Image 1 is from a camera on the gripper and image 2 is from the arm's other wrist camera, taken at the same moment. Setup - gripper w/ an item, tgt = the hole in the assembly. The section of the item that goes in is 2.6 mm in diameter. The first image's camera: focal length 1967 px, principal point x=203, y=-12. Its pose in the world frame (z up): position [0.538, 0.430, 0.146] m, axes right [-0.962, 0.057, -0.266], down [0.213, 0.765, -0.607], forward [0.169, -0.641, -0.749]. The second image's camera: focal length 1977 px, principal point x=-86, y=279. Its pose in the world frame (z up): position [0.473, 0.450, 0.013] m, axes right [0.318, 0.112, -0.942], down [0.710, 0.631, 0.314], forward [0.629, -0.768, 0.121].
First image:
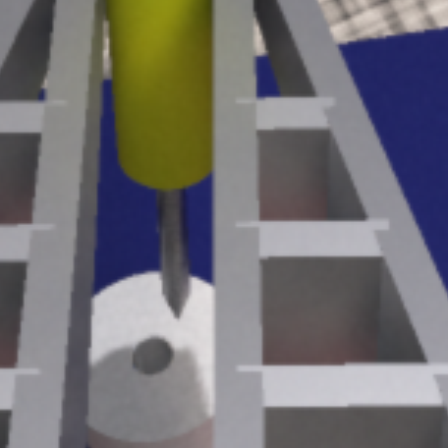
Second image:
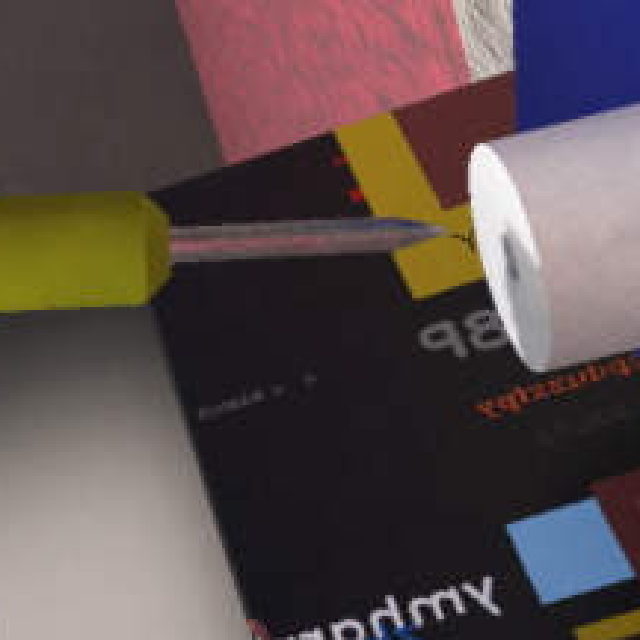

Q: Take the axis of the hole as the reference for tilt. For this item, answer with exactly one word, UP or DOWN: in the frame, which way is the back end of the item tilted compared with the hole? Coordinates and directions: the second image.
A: UP

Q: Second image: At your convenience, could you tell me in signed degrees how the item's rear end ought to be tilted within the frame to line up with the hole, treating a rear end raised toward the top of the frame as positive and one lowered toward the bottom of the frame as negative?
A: -11°

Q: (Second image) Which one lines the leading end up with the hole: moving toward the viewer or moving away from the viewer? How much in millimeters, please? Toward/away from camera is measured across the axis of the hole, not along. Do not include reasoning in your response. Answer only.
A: 2 mm away

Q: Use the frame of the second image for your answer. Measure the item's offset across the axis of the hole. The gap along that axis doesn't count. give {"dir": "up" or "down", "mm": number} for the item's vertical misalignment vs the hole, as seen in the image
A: {"dir": "up", "mm": 3}

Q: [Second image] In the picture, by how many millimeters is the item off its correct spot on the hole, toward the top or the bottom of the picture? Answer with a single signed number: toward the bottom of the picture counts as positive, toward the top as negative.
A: -3 mm

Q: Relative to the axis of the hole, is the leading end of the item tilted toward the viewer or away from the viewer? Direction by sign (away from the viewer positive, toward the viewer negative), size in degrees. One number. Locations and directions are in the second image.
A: +1
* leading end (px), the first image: x=177, y=317
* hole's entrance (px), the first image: x=151, y=354
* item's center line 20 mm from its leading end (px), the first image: x=170, y=174
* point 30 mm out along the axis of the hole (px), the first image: x=81, y=178
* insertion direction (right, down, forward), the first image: [0.17, 0.62, 0.76]
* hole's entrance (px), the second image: x=508, y=258
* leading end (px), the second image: x=446, y=231
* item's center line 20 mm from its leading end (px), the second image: x=180, y=244
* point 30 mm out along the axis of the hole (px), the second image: x=124, y=354
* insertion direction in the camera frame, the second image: [0.97, -0.25, -0.06]
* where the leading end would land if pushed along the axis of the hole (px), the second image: x=502, y=217
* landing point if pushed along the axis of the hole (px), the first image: x=186, y=340

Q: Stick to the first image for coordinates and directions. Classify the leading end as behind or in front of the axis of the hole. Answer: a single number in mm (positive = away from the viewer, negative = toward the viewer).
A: 0
